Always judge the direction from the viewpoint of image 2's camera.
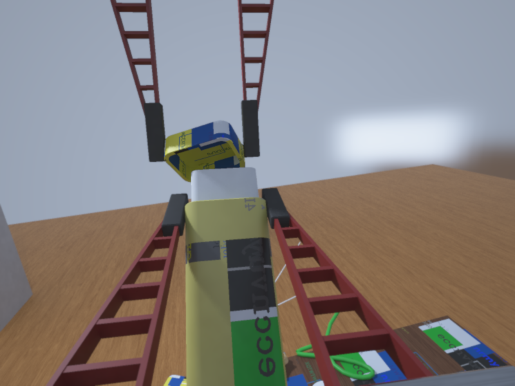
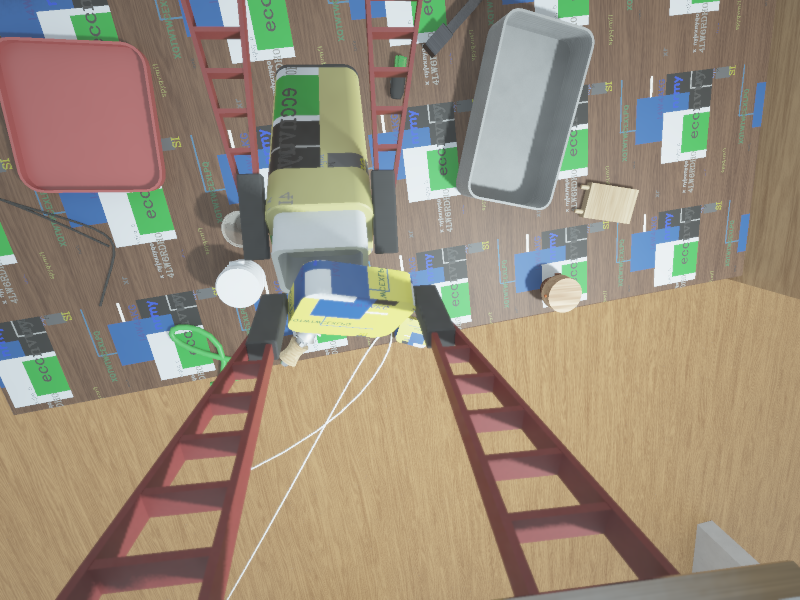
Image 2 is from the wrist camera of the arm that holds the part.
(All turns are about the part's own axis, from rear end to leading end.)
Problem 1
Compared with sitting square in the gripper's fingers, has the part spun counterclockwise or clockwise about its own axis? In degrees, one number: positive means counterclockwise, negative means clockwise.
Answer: -21
